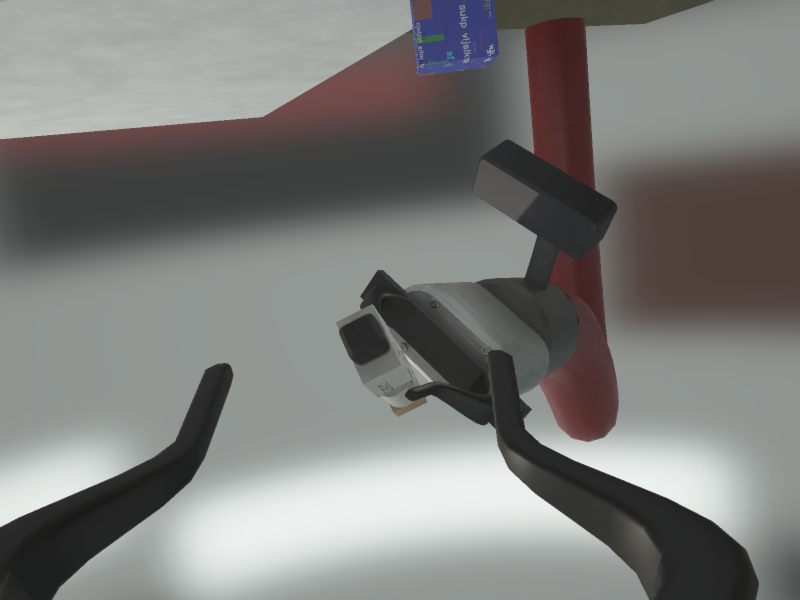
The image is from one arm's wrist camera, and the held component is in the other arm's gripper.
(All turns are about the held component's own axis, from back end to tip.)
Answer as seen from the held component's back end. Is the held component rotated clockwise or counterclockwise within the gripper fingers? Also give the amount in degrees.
18.8° counterclockwise

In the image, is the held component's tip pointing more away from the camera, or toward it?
toward
